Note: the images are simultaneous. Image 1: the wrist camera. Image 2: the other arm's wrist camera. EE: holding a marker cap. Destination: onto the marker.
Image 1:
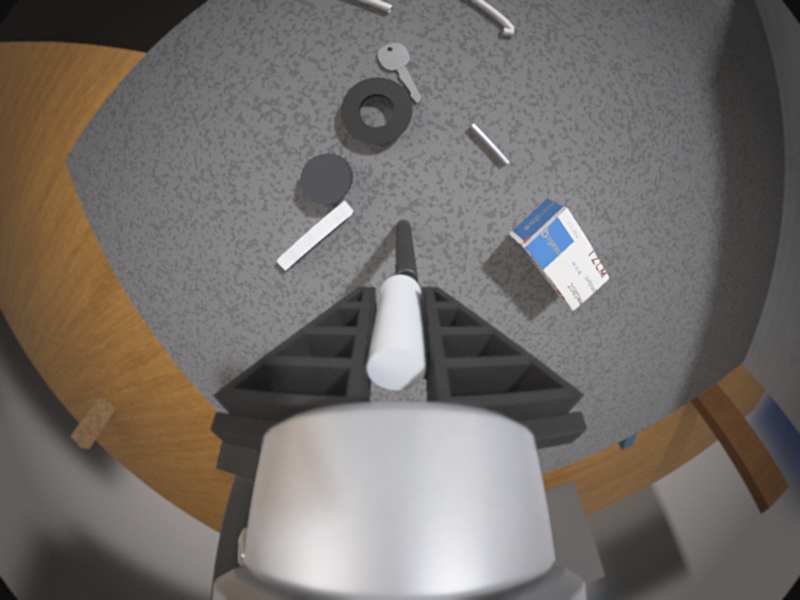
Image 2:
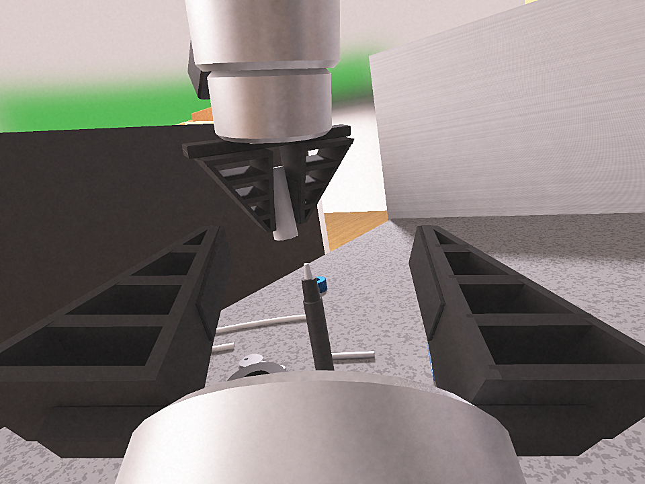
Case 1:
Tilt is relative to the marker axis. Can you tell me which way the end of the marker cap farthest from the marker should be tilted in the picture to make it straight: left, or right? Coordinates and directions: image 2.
Right
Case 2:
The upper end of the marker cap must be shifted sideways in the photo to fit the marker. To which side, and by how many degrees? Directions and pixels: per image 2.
Right, 2°
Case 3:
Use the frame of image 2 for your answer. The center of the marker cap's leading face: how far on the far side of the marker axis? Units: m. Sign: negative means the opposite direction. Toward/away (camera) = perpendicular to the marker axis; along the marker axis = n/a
0.0103
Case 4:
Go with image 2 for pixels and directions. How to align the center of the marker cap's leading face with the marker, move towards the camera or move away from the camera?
towards
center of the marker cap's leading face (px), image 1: (400, 292)
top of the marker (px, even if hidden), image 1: (407, 302)
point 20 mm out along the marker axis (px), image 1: (409, 329)
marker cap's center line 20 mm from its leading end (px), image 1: (398, 323)
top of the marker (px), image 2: (306, 263)
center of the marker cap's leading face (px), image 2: (286, 236)
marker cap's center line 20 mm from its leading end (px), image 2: (279, 204)
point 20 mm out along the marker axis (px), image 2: (300, 230)
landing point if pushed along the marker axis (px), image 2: (290, 261)
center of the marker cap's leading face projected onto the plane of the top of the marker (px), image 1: (400, 274)
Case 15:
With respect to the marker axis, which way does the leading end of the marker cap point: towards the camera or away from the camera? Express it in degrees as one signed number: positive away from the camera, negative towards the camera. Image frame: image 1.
0
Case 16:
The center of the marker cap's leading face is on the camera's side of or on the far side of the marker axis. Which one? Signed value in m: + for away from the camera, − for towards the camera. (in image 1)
-0.0131
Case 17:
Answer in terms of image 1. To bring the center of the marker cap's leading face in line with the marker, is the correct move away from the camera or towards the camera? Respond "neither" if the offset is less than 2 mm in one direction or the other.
away
